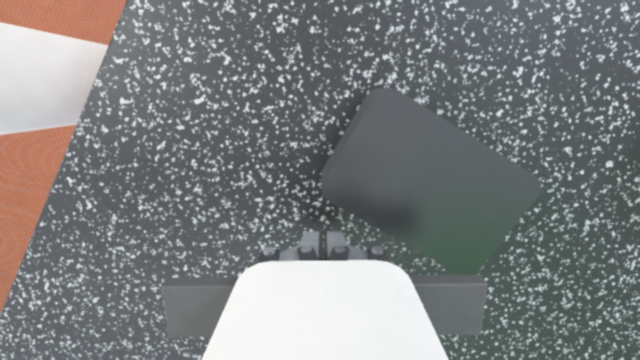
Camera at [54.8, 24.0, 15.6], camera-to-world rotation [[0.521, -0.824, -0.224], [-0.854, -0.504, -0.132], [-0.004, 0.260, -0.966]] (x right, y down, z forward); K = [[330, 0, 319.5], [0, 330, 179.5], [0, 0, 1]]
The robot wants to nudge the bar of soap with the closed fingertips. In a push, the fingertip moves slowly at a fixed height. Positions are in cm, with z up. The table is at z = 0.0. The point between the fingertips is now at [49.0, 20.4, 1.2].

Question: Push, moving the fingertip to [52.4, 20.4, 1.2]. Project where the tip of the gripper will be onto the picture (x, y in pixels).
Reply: [361, 182]

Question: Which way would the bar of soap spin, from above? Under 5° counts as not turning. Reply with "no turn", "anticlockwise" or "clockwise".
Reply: clockwise

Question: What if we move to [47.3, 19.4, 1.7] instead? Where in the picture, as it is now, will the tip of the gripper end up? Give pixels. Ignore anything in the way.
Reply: [322, 283]
